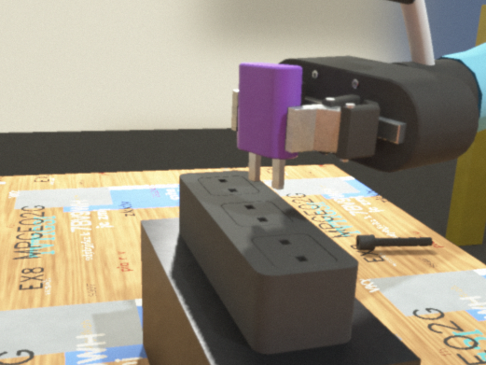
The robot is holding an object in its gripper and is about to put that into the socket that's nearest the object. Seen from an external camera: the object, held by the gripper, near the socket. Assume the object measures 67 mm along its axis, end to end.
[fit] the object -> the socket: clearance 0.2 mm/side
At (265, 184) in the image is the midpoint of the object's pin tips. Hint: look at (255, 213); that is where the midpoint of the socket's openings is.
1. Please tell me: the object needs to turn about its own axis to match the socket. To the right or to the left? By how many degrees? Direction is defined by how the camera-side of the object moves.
Left, 17 deg

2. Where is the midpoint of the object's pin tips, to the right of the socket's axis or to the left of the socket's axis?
Right

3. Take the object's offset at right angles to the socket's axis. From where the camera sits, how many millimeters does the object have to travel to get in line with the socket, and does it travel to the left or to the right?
4.9 mm, to the left

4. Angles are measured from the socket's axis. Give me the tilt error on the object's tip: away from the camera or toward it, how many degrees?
Toward the camera, 3°

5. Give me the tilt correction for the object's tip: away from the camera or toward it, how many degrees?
Away from the camera, 3°
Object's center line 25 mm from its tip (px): (267, 141)
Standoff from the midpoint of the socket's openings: 17.1 mm
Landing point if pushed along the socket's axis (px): (264, 212)
